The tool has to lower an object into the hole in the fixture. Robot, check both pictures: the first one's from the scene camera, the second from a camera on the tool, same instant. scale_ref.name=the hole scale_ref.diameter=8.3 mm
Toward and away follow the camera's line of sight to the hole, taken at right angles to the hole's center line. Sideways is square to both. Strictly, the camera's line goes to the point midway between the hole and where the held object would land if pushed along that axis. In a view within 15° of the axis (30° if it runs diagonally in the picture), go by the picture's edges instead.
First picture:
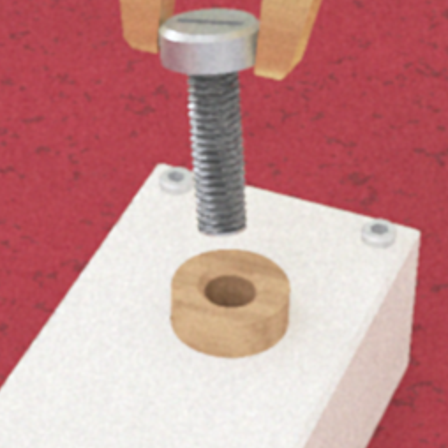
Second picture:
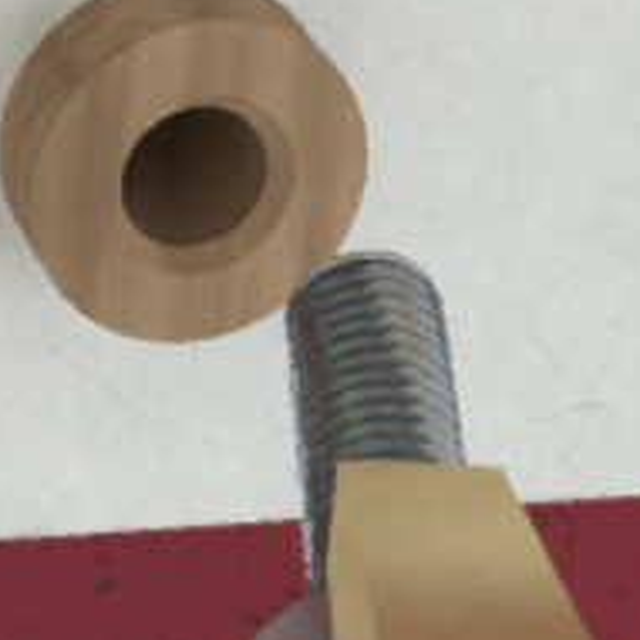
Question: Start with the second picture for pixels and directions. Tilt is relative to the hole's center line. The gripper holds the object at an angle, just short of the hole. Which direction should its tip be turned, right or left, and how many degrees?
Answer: Left, 18 degrees
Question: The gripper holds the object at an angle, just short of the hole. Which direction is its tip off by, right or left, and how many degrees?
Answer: Right, 18 degrees
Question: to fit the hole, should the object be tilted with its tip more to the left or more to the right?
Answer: left
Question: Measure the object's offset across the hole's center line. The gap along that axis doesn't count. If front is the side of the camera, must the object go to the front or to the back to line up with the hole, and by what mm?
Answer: To the front, 2.6 mm.
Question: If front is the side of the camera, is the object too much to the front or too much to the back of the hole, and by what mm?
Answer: Too much to the back, 2.6 mm.
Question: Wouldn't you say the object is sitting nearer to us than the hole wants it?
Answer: No
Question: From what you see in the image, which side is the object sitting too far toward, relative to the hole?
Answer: The right
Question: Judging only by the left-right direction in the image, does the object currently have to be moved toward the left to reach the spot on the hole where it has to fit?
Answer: Yes
